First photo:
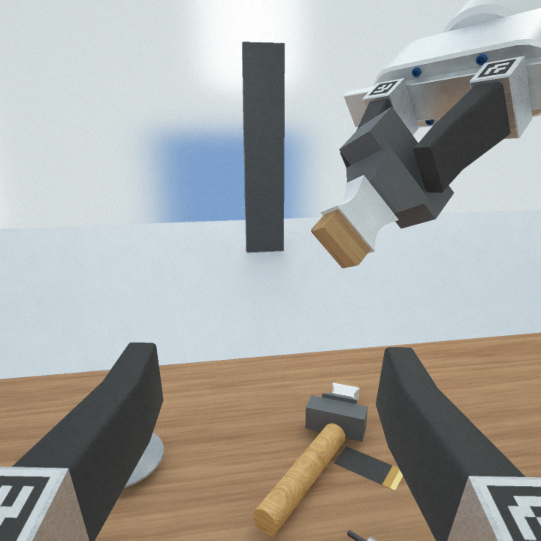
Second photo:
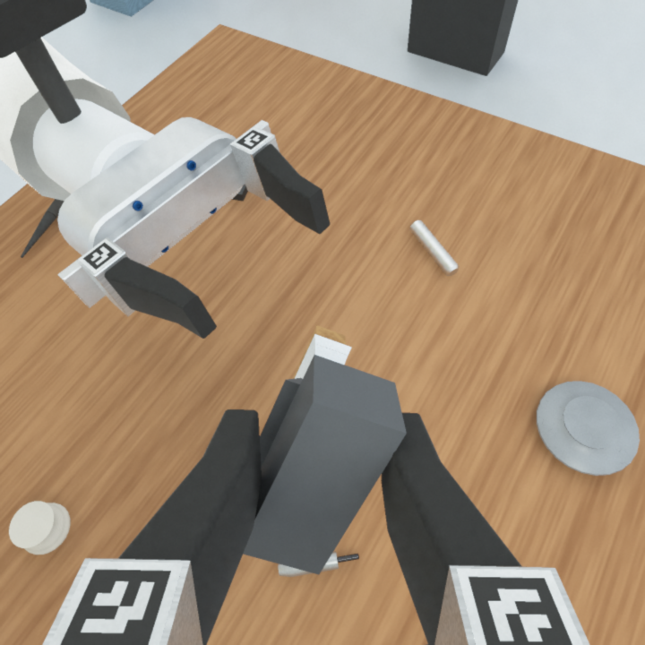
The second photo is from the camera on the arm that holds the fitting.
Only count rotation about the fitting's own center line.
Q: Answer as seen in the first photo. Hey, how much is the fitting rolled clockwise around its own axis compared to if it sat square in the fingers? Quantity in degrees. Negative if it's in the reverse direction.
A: -21.5
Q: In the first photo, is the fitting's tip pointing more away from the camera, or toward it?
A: toward
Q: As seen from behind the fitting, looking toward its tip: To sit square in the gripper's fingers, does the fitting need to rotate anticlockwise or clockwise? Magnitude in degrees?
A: anticlockwise, 21.5 degrees
